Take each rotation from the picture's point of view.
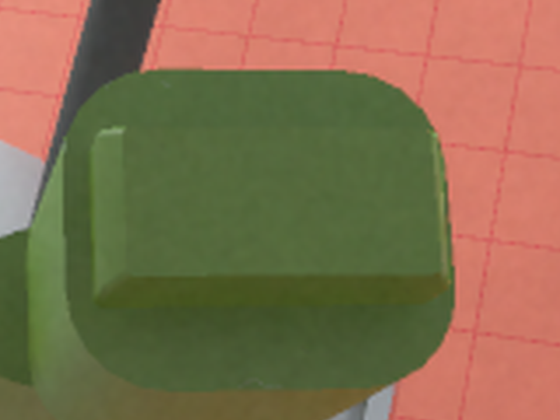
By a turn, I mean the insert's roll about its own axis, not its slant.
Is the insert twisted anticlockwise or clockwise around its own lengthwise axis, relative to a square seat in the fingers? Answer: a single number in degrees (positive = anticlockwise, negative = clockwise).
15
